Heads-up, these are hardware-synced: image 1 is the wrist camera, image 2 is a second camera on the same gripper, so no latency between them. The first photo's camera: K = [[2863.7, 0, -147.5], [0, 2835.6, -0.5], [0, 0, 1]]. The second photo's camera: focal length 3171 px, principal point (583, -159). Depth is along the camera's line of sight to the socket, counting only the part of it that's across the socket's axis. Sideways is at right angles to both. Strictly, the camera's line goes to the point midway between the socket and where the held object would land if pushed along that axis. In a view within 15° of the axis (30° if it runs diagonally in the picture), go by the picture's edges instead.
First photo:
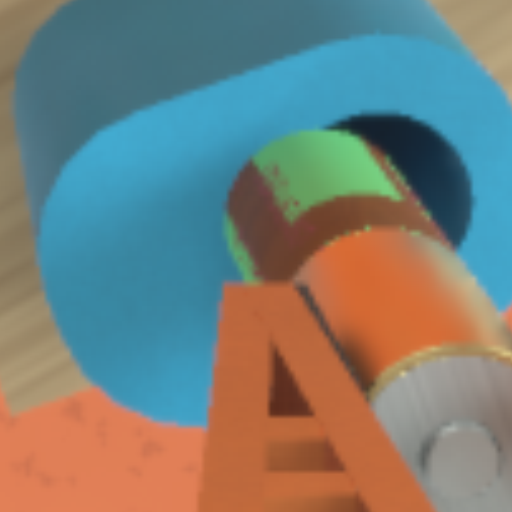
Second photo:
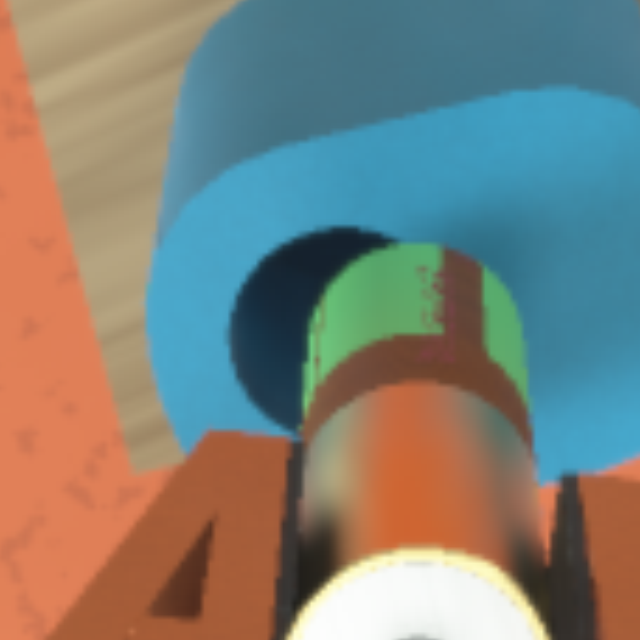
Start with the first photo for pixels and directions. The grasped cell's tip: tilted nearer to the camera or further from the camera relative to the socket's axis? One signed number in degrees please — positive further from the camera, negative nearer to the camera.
-1
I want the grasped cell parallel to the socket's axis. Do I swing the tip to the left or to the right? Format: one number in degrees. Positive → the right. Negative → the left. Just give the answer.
1
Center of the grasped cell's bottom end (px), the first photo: (315, 215)
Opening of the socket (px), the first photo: (376, 204)
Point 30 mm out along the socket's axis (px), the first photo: (449, 330)
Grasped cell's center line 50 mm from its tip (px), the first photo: (458, 455)
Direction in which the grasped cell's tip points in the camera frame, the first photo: [-0.02, -0.22, 0.98]
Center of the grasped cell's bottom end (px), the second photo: (416, 344)
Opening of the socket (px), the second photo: (341, 335)
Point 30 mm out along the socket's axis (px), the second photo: (345, 516)
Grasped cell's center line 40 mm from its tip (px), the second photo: (417, 598)
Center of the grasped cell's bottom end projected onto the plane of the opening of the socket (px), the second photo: (415, 337)
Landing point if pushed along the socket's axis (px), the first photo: (312, 210)
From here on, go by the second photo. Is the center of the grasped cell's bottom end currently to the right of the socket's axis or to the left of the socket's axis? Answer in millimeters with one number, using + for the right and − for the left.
5.0
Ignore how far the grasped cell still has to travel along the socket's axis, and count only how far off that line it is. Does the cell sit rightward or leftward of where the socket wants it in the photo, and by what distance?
Rightward, 5.0 mm
